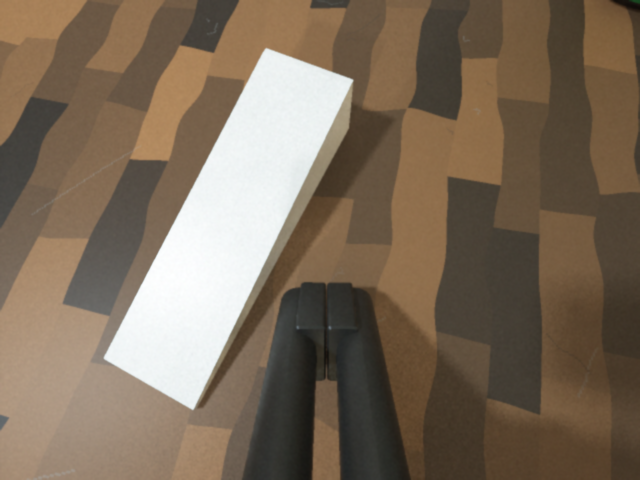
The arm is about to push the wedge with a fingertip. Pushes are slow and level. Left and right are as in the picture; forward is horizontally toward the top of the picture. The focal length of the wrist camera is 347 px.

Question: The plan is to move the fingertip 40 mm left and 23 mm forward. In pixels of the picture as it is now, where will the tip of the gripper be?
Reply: [208, 238]

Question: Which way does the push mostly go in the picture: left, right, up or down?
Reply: left

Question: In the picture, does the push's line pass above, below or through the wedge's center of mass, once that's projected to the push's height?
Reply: Below it

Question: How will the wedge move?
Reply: It slides, and turns clockwise by about 35° (seen from above).

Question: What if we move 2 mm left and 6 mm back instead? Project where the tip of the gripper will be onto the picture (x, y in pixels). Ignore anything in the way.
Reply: [320, 324]
